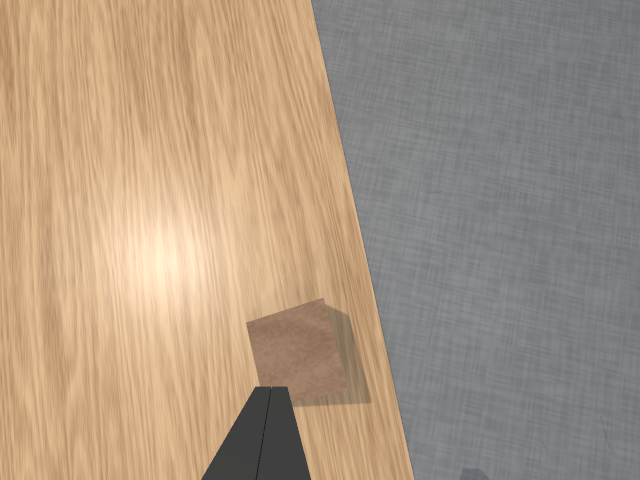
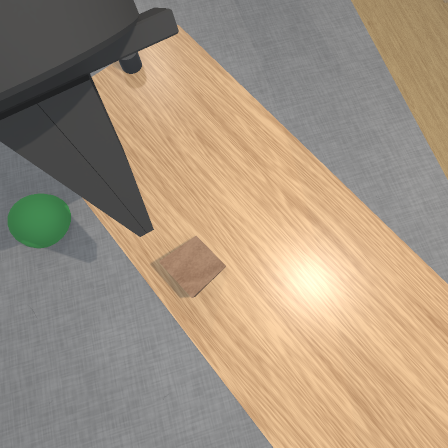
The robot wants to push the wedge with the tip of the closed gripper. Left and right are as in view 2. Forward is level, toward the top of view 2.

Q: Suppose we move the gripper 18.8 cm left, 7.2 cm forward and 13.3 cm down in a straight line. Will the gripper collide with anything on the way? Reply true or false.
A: false
